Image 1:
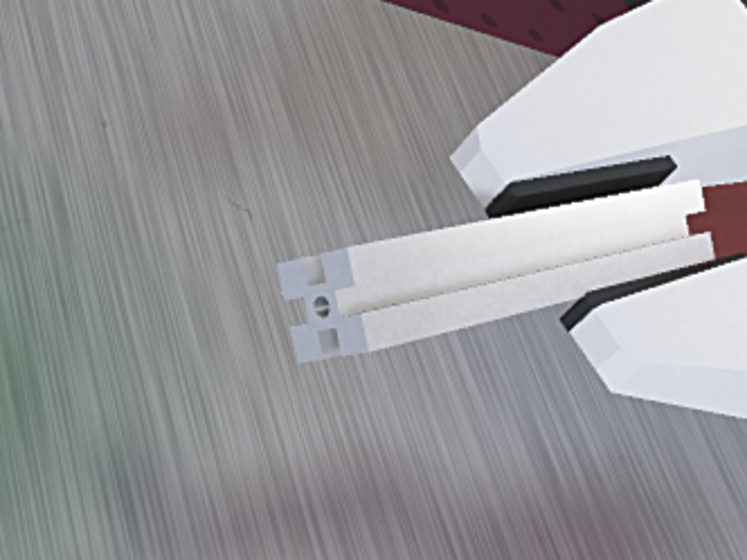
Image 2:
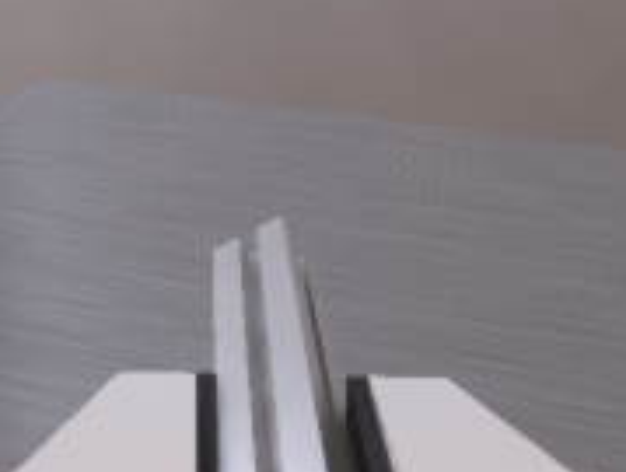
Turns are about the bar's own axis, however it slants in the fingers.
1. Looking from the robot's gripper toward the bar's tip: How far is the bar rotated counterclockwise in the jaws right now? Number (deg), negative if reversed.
28
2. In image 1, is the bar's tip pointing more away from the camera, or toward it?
toward
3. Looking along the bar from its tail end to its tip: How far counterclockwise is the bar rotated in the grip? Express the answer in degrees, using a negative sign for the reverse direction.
28
